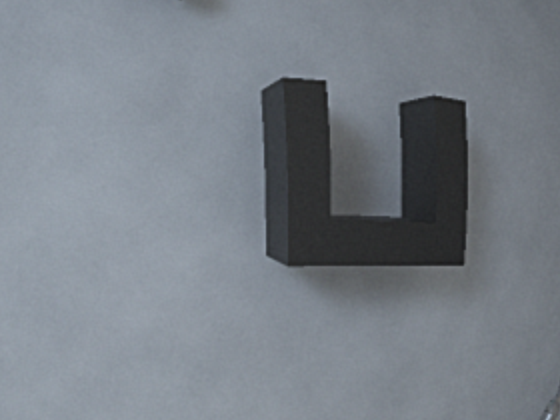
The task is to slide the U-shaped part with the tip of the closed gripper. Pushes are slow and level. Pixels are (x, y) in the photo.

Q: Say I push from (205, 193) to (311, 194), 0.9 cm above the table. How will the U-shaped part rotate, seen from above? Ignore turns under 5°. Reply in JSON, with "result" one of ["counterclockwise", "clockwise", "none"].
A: {"result": "none"}
